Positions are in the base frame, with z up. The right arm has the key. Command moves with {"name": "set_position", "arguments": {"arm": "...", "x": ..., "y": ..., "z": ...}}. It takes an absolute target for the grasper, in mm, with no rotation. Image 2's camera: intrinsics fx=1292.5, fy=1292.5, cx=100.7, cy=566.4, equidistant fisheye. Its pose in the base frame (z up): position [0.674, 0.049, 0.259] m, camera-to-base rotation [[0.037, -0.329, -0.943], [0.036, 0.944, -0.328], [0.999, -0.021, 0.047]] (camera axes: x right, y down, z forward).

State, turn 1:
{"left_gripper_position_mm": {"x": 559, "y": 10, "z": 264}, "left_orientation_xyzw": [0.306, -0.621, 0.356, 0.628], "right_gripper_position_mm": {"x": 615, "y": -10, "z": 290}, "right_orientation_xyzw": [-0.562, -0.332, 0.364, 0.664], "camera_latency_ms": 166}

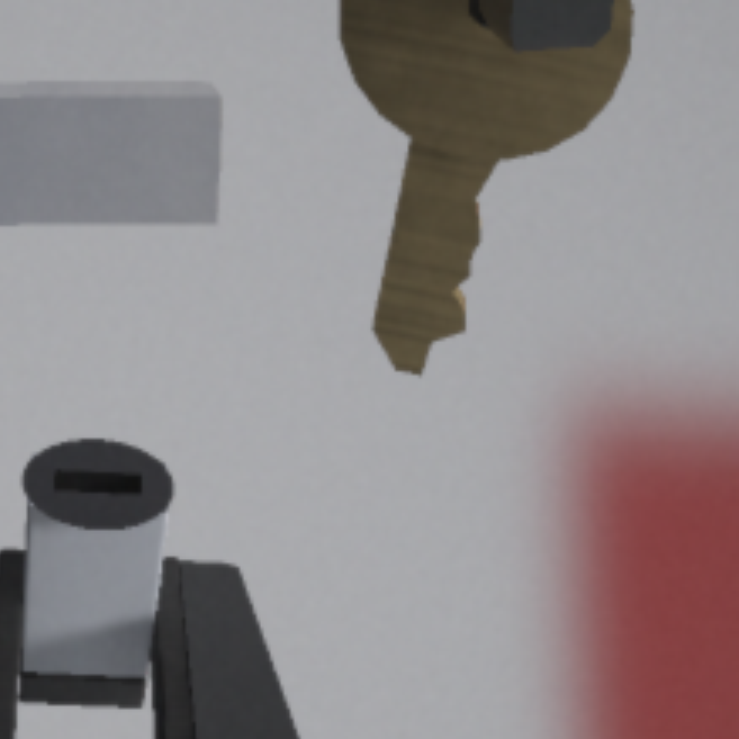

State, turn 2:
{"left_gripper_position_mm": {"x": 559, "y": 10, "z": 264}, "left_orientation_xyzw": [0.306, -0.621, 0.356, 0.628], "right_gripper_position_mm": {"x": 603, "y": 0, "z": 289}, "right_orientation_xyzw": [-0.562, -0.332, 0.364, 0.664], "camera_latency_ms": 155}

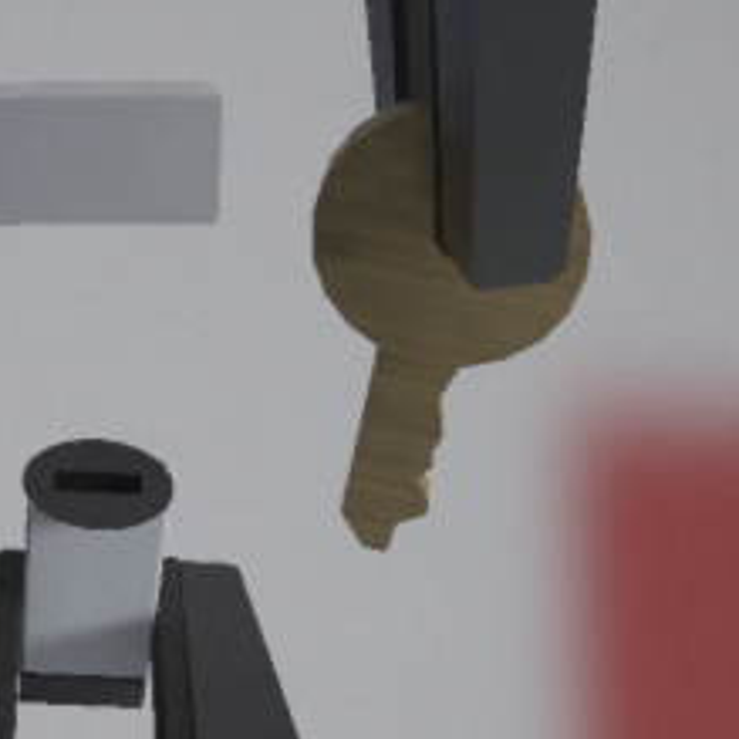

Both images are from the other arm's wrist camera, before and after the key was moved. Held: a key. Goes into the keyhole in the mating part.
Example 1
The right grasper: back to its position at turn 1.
{"name": "set_position", "arguments": {"arm": "right", "x": 615, "y": -10, "z": 290}}
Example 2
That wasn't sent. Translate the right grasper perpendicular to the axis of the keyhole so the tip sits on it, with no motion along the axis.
{"name": "set_position", "arguments": {"arm": "right", "x": 600, "y": -7, "z": 267}}
